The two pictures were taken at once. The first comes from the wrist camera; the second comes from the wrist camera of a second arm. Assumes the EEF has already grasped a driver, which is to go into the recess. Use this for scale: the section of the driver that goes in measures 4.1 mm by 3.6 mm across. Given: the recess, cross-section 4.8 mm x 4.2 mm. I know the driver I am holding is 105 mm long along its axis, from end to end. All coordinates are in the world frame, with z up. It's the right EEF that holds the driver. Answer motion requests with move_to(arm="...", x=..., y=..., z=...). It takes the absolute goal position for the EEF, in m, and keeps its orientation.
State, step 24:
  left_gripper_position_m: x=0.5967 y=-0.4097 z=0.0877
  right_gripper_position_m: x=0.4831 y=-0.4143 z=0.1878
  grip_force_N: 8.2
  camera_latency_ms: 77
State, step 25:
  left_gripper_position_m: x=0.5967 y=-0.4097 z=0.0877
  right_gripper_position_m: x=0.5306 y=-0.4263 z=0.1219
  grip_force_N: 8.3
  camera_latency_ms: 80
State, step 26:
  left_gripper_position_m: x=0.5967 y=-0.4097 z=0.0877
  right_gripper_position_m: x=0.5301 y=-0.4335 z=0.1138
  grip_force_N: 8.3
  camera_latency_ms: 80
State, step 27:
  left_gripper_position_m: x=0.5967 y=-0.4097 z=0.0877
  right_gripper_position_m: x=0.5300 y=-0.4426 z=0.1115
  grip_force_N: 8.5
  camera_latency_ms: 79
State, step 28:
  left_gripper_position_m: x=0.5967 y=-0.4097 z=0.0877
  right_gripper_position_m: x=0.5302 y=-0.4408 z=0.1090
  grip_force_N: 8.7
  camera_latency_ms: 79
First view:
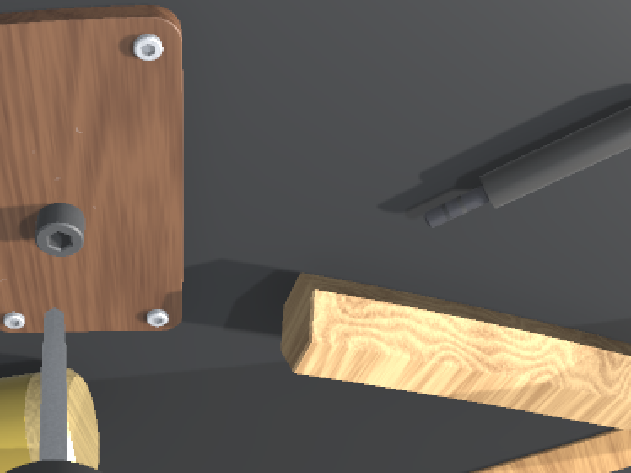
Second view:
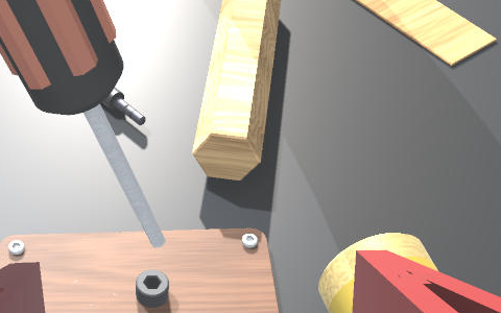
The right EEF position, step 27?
x=0.5300 y=-0.4426 z=0.1115

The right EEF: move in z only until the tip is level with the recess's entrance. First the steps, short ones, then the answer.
Now at x=0.5302 y=-0.4408 z=0.1090
Move by x=0.0000 y=0.0000 z=-0.0175
x: 0.5302 + 0.0000 = 0.5302
y: -0.4408 + 0.0000 = -0.4408
z: 0.1090 - 0.0175 = 0.0915
Answer: move_to(arm="right", x=0.5302, y=-0.4408, z=0.0915)
